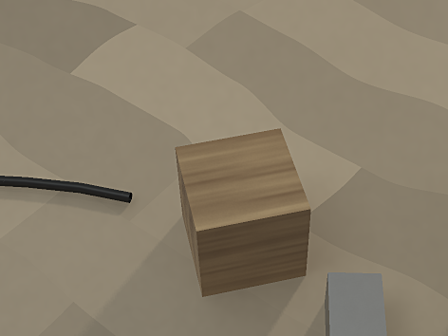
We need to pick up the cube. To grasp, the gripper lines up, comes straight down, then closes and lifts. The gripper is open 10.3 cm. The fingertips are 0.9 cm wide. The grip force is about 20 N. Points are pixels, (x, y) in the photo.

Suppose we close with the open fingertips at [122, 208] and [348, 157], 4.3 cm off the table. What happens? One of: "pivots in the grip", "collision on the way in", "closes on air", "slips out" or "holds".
holds
